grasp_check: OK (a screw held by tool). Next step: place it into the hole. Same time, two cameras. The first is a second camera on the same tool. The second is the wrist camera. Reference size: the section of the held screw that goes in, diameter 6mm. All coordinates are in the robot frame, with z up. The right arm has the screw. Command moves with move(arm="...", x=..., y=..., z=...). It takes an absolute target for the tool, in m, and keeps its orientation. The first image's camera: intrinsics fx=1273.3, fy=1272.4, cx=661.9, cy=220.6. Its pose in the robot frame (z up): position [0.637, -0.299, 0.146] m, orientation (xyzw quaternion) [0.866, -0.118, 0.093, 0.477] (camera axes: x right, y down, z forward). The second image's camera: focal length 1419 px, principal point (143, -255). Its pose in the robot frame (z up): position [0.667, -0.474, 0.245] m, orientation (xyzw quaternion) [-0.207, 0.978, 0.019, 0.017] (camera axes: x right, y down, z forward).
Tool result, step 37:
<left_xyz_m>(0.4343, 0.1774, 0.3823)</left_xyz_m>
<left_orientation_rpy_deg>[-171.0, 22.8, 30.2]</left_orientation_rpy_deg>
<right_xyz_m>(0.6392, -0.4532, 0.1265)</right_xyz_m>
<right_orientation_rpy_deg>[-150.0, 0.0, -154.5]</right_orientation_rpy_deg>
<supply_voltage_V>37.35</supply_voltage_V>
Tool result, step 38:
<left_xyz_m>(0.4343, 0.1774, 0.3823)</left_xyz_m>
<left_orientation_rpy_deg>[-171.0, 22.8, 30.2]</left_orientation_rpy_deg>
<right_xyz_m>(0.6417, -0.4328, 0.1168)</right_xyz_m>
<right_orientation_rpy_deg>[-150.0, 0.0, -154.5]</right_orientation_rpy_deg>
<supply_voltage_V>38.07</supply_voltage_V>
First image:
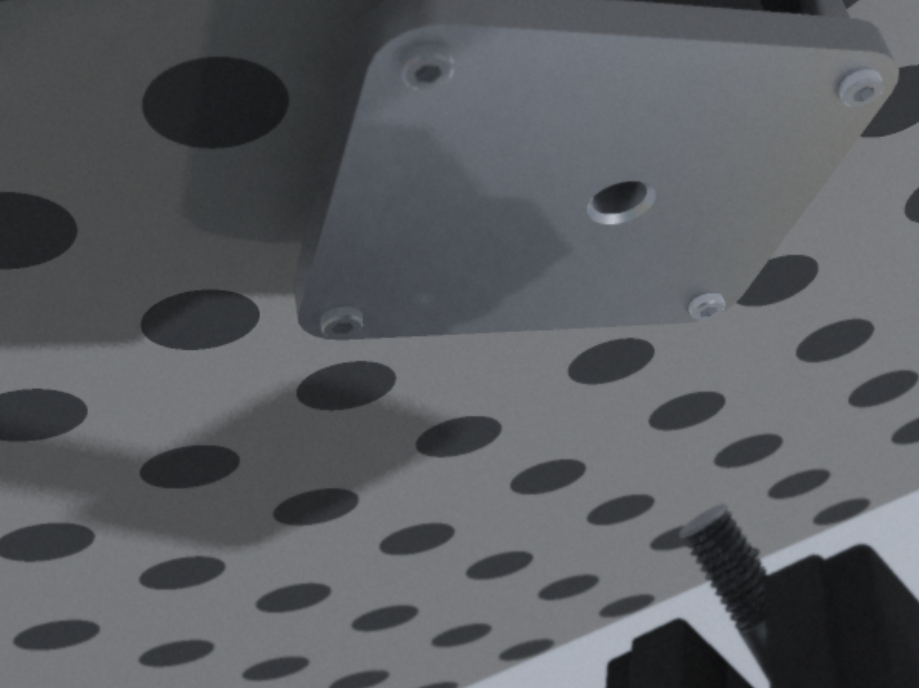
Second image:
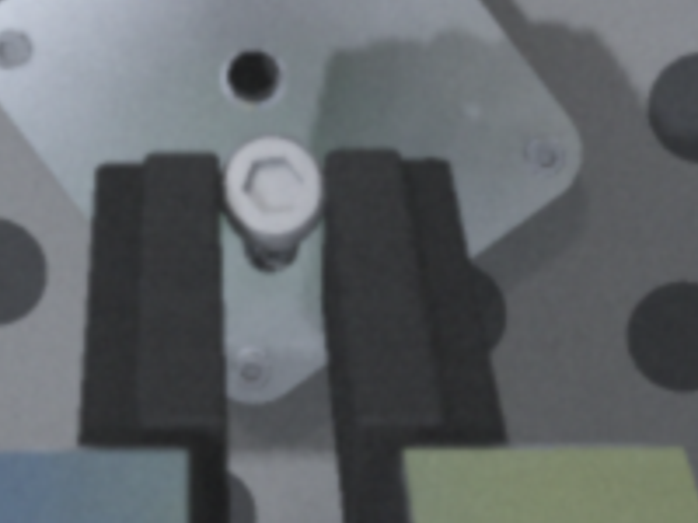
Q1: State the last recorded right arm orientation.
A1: [-150.0, 0.0, -154.5]

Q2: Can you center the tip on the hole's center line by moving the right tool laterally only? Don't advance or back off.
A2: move(arm="right", x=0.6438, y=-0.4376, z=0.1168)

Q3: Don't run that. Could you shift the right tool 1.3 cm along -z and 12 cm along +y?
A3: move(arm="right", x=0.6417, y=-0.3128, z=0.1038)
